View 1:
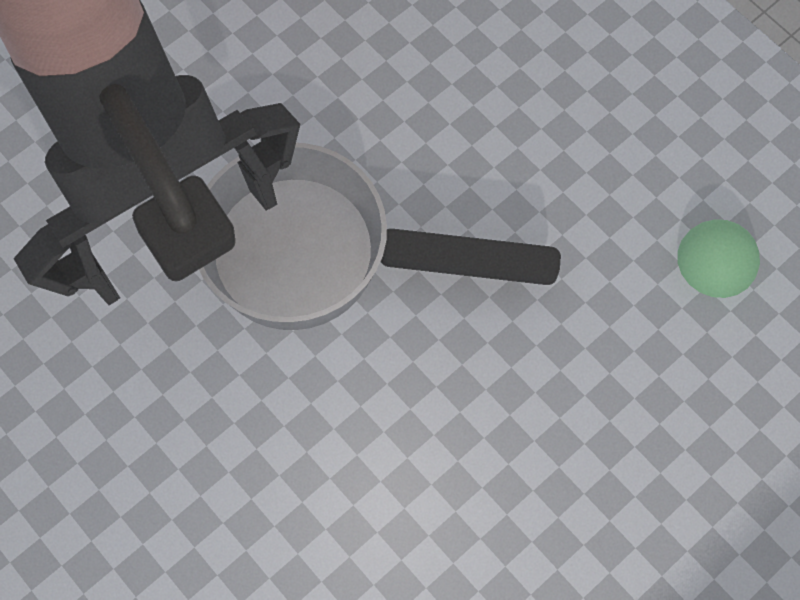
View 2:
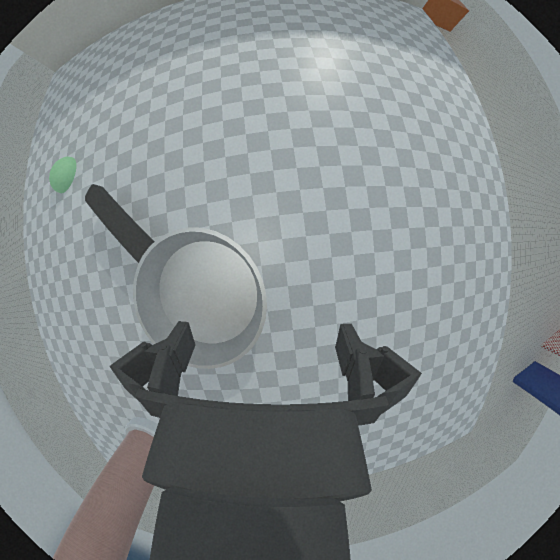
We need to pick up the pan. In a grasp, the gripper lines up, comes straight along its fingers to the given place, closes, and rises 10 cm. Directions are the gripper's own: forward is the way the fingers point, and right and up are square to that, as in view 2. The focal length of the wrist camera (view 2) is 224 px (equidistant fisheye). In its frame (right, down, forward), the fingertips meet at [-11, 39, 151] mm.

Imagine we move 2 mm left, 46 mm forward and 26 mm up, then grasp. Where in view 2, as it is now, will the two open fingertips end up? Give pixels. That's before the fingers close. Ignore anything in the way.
[201, 273] and [327, 273]

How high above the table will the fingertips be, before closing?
36 mm

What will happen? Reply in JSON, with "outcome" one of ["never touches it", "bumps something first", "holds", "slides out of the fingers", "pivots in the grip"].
{"outcome": "pivots in the grip"}

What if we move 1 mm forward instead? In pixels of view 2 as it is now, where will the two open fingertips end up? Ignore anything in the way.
[193, 332] and [336, 334]

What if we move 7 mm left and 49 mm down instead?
[198, 373] and [319, 377]

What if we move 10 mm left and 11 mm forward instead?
[184, 323] and [321, 326]

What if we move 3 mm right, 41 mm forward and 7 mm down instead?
[211, 308] and [329, 309]
